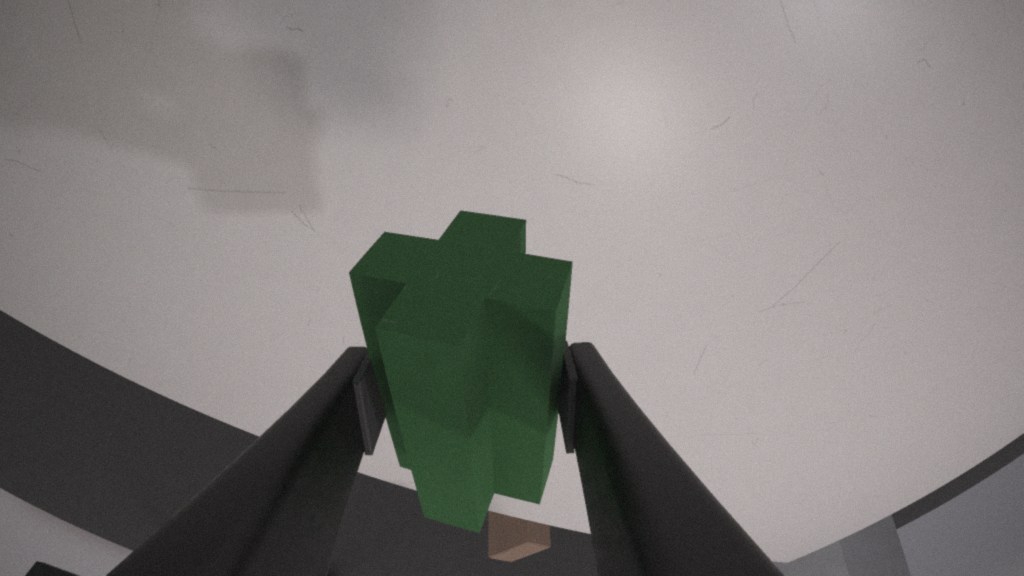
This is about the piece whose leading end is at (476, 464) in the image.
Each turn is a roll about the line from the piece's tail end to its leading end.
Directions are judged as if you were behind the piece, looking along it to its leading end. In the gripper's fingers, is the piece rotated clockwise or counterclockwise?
Clockwise

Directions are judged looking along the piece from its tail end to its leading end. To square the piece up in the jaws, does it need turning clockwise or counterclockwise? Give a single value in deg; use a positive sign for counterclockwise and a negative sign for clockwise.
18

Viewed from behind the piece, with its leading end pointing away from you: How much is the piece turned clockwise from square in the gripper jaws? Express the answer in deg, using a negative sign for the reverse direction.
18

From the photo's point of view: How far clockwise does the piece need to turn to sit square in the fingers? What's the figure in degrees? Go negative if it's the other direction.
-18
